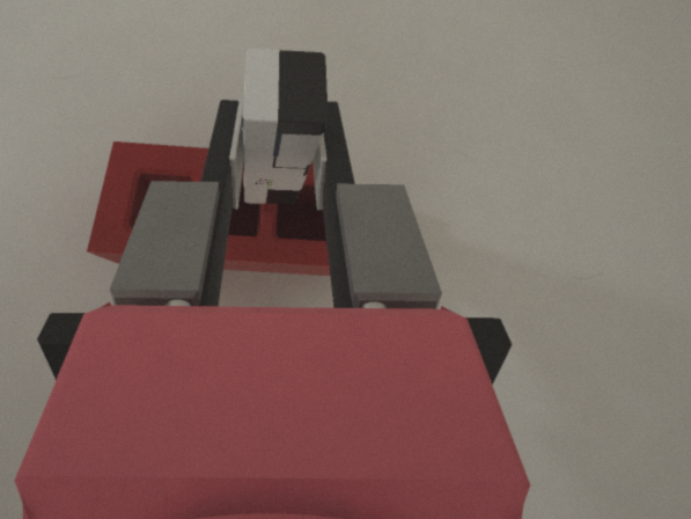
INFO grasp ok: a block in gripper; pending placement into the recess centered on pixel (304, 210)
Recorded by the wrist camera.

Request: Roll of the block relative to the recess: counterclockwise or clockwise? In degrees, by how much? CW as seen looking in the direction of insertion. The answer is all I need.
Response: Counterclockwise, 1.8°
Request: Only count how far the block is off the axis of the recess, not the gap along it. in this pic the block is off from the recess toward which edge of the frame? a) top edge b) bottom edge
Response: a
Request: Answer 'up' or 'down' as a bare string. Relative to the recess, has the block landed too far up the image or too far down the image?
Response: up
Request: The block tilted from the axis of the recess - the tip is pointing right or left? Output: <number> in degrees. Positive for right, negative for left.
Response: 0.8
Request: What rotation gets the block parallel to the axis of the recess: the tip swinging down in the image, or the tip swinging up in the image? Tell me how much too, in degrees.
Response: Up, 1.7°
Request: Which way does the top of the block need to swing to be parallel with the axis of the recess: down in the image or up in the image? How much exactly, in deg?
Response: Down, 1.7°
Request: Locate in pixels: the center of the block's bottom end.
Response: (270, 178)
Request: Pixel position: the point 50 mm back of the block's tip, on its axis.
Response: (277, 135)
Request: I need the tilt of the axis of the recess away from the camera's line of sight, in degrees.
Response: 13.9°
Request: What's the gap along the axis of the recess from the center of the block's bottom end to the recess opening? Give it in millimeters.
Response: Hard to tell from nearly end-on: probably 0 to 22 mm. A look from the side would settle it.
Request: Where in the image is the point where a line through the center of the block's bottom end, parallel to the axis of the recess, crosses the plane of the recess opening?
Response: (270, 181)
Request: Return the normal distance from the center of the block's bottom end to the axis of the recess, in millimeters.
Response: 20.6 mm
